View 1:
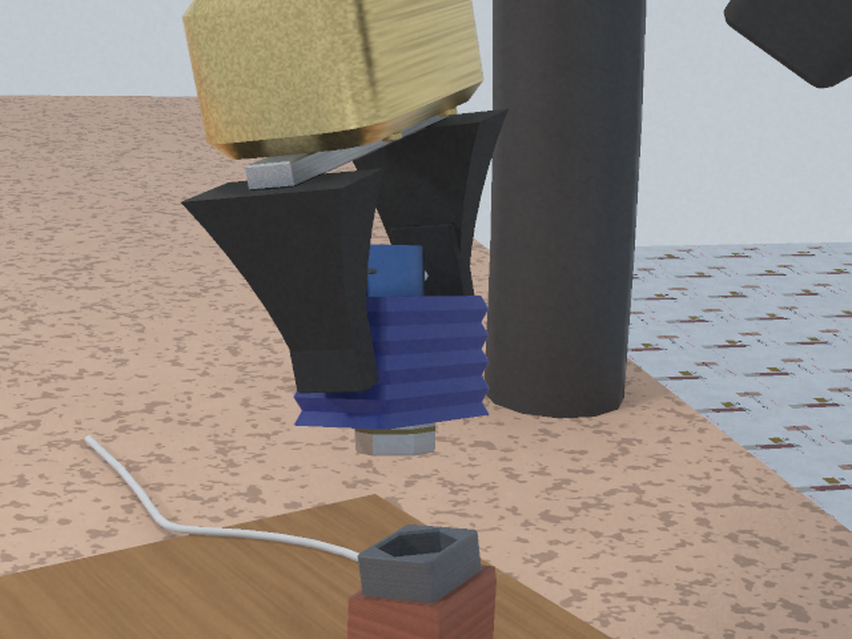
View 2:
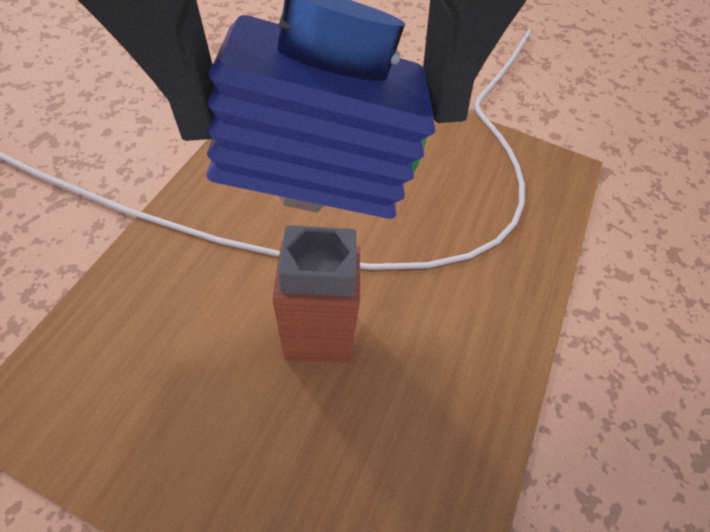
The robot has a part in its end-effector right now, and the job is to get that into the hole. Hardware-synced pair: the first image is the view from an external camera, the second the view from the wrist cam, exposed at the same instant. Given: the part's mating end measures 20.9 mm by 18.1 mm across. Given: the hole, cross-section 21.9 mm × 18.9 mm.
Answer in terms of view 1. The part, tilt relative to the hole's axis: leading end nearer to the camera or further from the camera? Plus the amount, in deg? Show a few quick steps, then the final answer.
If it were straight, the part would be seen about 75° from end-on
It's seen about 84° from end-on
Its back end leans 84 - 75 = 9° further from the camera, so its leading end points nearer to the camera
Final answer: 9 deg nearer
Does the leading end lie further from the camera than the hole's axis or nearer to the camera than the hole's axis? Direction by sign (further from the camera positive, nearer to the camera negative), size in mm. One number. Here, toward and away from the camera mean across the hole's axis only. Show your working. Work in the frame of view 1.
View 1: leading end at (395, 452), hole at (417, 542)
View 2: leading end at (303, 190), hole at (319, 249)
Let g be the gap along the axis, d the offset away from view 1's camera, and s the offset to the right in view 1
s ≈ -3.1 mm
In view 1 it looks 23.6 mm out along the axis: 0.95 g + 0.31 d = 23.6
In view 2 it looks -5.2 mm across the axis (right is positive): 0.85 d + 0.52 s = -5.2
Solving: g = 26.2 mm, d = -4.2 mm
Final answer: -4.2
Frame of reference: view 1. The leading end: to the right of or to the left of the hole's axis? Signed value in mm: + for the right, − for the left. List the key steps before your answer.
Leading end at (395, 452), hole at (417, 542)
Gap along the axis ≈ 26.3 mm
Pushed straight in, it lands at (407, 548)
Its miss has a component of 11.5 px to the left
Scale that way ≈ 3.78 px/mm
Offset = 11.5 / 3.78 = 3.0 mm
Final answer: -3.0
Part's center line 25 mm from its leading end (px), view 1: (394, 356)
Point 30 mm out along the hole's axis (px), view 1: (404, 433)
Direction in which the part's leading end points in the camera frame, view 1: [0.01, 1.00, 0.02]
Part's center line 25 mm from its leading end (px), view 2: (320, 120)
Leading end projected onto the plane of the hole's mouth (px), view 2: (304, 248)
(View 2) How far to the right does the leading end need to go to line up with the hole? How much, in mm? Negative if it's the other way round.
5.2
